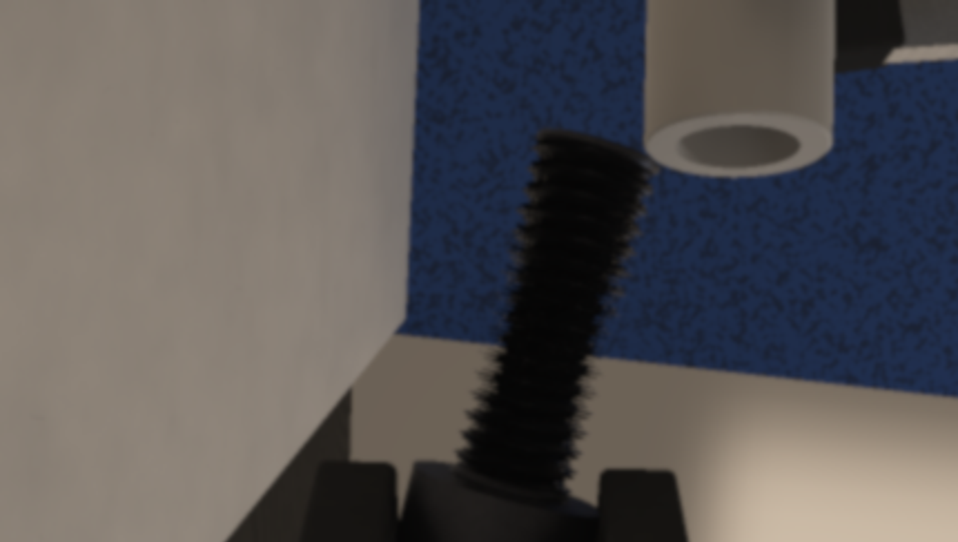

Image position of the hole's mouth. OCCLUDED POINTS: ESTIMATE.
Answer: (737, 147)
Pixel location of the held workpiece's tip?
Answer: (599, 147)
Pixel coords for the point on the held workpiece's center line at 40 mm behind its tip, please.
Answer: (515, 465)
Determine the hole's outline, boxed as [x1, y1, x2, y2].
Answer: [675, 125, 800, 168]
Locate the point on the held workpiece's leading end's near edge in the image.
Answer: (593, 135)
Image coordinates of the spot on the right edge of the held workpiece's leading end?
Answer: (656, 163)
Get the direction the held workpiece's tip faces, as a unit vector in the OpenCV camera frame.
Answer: [0.26, -0.95, -0.14]
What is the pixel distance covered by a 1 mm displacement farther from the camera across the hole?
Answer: 2.6
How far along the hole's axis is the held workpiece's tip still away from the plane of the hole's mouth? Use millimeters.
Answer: 6.6 mm
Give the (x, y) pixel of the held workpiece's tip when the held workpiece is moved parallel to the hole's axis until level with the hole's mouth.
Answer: (600, 93)
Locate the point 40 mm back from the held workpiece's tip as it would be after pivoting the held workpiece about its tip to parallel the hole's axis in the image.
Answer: (592, 477)
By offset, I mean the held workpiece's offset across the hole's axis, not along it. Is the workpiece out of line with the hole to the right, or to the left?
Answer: left
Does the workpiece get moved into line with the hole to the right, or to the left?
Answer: right
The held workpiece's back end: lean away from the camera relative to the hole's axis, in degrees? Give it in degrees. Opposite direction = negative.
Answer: 8.8
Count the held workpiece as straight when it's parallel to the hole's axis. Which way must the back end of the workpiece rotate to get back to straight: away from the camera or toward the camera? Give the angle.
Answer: Toward the camera, 8.8°
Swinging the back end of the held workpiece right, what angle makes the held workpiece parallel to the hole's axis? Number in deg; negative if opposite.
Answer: 14.7
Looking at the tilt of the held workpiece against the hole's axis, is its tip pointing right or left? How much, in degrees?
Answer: Right, 14.7 deg
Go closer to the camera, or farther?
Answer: Farther.
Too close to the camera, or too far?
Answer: Too close.
